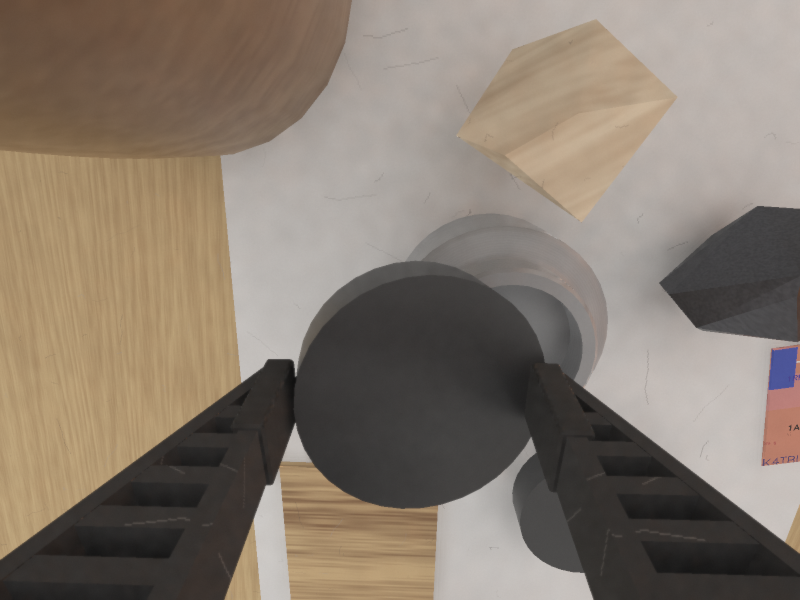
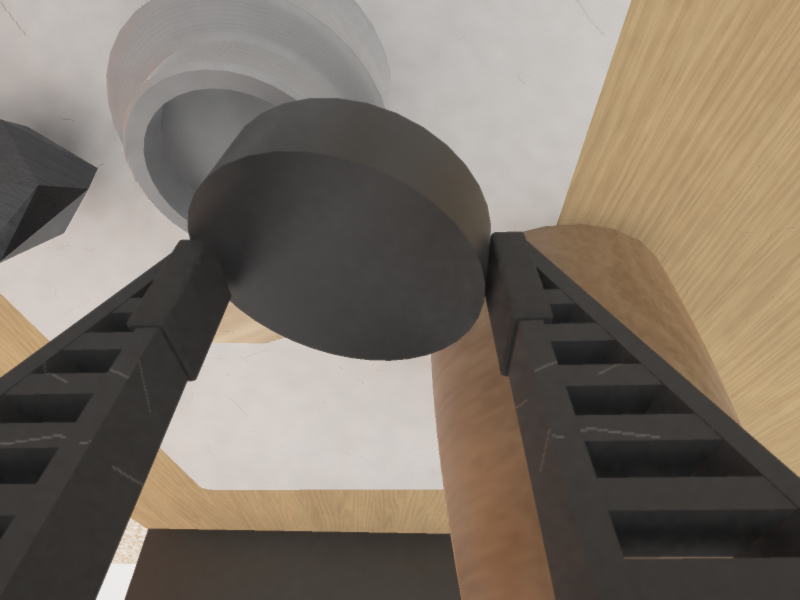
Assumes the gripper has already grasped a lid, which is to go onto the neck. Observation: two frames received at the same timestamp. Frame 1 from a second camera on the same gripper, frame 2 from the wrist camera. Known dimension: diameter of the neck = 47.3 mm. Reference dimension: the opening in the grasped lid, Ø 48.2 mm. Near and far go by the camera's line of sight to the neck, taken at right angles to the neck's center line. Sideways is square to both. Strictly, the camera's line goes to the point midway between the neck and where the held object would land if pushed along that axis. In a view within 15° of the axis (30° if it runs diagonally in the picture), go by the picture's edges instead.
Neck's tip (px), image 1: (507, 355)
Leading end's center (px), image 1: (412, 370)
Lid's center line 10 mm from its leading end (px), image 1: (421, 390)
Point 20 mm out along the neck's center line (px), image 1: (525, 394)
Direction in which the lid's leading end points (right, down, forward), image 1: [-0.16, -0.27, 0.95]
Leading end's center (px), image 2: (355, 227)
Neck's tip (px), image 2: (242, 179)
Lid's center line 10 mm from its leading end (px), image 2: (341, 263)
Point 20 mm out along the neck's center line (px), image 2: (217, 242)
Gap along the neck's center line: 0.014 m
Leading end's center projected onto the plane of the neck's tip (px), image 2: (359, 185)
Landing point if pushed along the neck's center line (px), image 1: (412, 346)

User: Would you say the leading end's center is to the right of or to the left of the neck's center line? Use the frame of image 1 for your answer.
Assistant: Left

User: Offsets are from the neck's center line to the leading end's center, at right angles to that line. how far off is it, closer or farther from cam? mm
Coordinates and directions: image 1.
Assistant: closer, 8 mm
